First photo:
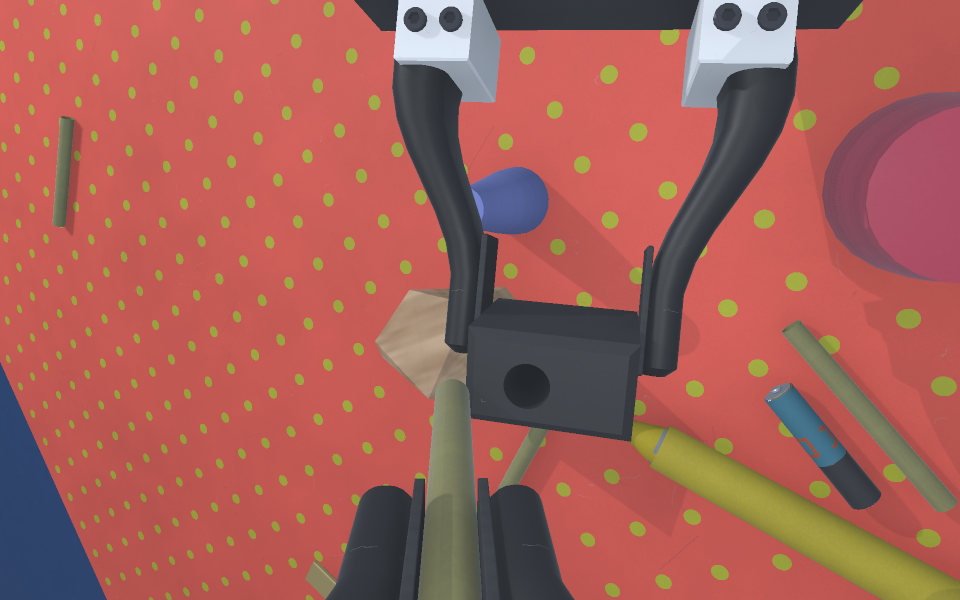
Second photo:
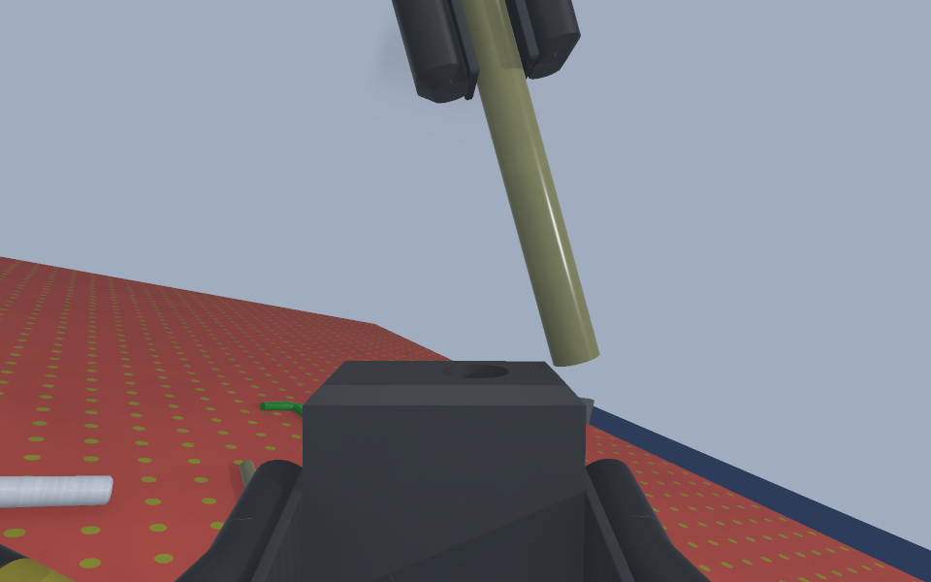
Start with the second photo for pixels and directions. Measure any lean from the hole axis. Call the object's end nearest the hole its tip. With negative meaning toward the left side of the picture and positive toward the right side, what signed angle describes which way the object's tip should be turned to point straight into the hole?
-16°
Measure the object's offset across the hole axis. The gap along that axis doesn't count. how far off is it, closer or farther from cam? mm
farther, 5.7 mm
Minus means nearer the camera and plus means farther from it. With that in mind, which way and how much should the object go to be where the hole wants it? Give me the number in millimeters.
-5.7 mm
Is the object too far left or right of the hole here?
right
